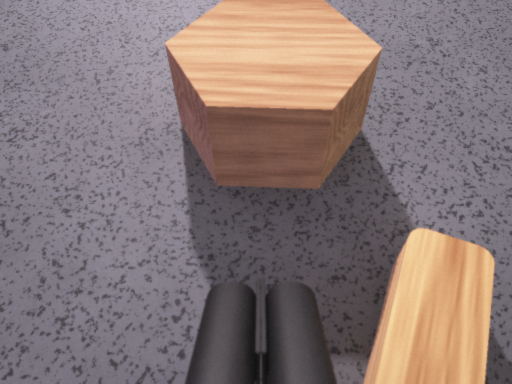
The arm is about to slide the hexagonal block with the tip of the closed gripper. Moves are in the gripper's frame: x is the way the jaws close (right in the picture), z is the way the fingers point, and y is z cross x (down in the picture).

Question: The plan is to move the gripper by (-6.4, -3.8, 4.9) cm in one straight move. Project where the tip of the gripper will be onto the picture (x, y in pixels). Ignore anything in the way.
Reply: (71, 122)

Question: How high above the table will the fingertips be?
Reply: 1.8 cm

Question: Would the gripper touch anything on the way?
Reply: No.

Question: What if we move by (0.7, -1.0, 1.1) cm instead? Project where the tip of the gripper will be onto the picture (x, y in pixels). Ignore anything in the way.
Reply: (286, 243)

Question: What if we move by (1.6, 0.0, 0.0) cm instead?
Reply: (328, 296)
